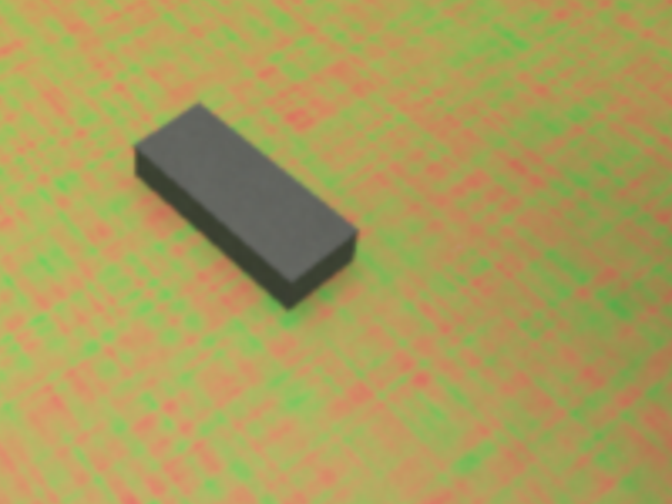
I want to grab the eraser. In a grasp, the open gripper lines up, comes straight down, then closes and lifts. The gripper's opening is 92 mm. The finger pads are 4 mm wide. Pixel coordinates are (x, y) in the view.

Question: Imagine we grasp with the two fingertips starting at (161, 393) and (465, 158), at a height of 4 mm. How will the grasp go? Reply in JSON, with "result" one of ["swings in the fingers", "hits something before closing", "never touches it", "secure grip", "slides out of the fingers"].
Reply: {"result": "secure grip"}
